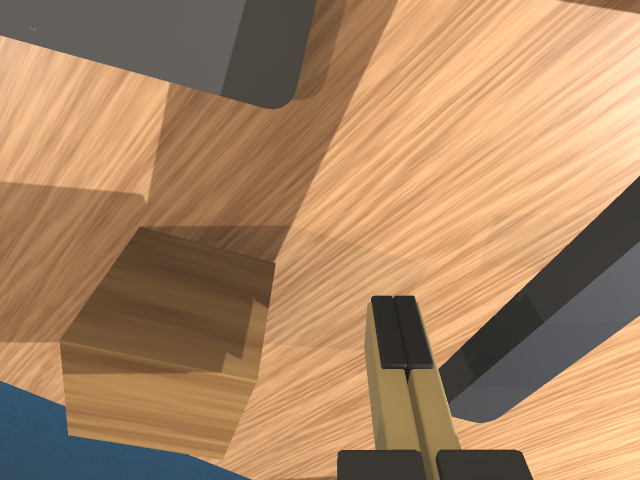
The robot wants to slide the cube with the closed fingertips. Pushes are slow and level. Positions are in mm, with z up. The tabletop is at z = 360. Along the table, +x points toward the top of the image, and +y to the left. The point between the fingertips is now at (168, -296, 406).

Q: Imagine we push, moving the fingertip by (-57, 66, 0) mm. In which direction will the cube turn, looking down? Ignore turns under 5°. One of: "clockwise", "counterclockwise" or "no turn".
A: clockwise
